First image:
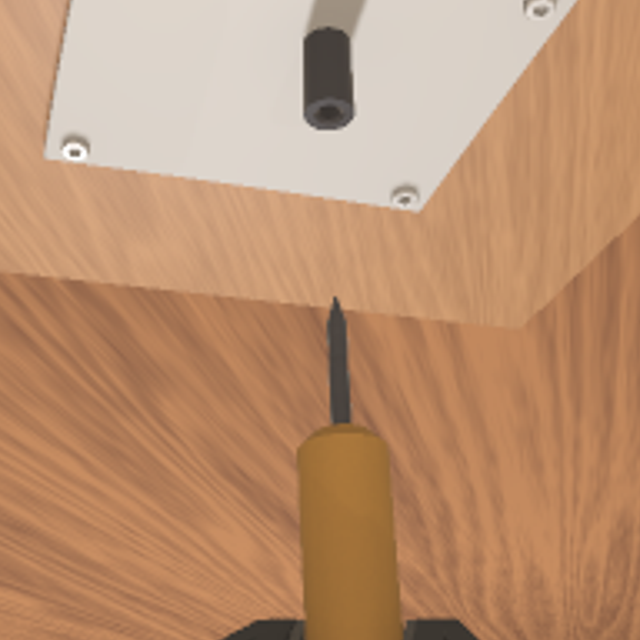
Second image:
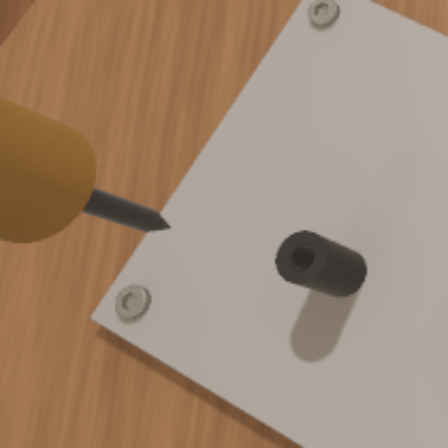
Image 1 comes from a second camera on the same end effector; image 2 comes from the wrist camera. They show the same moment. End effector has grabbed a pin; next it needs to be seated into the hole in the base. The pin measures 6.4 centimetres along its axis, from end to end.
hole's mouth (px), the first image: [329, 115]
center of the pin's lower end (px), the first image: [335, 297]
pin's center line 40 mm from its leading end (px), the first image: [351, 597]
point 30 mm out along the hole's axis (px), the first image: [337, 289]
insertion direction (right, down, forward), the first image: [-0.12, -0.89, 0.43]
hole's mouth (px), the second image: [301, 257]
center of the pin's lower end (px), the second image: [168, 227]
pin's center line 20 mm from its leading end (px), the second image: [47, 186]
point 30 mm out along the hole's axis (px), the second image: [184, 211]
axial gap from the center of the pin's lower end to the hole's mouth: 32.4 mm
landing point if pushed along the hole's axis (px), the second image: [299, 273]
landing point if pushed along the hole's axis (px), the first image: [326, 105]
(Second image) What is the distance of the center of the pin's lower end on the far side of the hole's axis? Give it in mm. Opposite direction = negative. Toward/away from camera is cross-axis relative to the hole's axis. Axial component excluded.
-0.8
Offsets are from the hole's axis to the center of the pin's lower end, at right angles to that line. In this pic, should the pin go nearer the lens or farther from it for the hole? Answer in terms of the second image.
Farther
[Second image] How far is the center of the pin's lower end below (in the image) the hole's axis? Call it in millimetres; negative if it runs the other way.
2.2
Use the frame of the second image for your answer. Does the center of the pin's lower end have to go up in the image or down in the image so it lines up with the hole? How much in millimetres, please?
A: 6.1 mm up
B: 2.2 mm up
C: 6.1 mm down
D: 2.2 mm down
B
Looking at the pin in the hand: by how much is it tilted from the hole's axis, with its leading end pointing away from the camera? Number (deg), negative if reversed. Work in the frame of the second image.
1
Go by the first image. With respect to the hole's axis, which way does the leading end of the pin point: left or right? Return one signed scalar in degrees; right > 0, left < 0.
1
